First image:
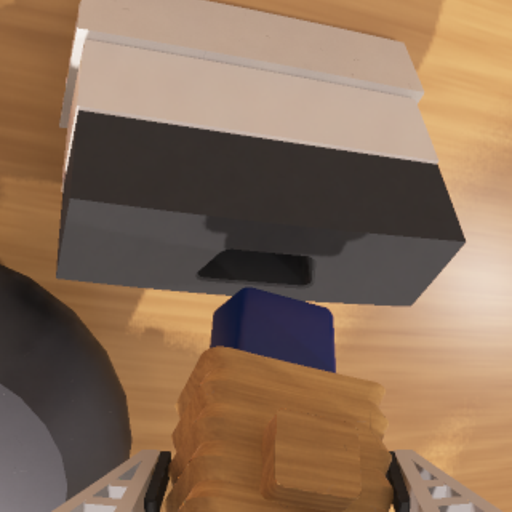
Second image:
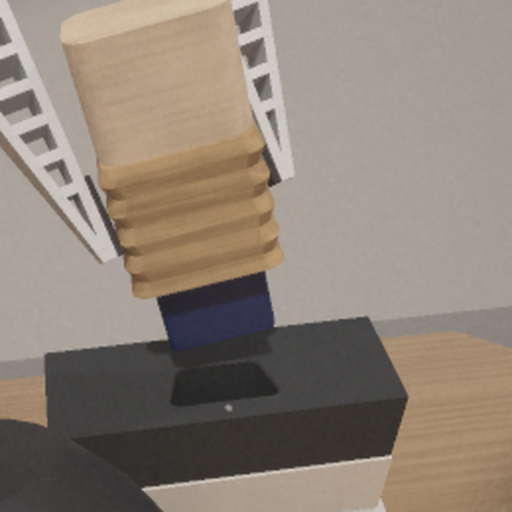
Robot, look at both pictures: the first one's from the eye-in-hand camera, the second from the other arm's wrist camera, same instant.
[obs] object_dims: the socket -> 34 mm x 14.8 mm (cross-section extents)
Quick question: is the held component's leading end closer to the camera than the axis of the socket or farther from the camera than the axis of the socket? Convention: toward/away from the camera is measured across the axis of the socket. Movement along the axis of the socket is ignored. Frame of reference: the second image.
farther

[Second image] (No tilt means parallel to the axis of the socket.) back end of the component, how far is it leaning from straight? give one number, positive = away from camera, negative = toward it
+5°

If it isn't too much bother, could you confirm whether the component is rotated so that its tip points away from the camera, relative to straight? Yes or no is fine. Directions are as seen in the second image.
No

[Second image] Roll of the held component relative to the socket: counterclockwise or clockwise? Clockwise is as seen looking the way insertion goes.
clockwise

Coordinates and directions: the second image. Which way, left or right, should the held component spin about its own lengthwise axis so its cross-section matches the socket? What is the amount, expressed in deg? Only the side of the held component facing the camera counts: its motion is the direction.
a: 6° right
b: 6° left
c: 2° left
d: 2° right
d

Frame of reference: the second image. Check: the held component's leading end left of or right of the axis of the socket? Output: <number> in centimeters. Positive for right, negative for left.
-0.11

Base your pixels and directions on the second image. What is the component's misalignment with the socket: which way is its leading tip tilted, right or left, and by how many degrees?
Right, 13 degrees

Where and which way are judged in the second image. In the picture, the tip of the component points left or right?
right
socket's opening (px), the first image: (261, 269)
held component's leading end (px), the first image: (279, 312)
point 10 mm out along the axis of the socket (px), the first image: (266, 299)
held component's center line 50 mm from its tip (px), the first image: (277, 485)
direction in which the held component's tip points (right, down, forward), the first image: [0.01, -0.56, 0.83]
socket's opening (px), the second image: (221, 381)
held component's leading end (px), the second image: (220, 327)
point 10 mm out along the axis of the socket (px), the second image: (222, 360)
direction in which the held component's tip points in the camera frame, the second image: [0.24, 0.81, 0.54]
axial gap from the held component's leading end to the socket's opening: 1.78 cm
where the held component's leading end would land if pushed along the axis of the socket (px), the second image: (218, 366)
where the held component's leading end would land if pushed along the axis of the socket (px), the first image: (271, 256)
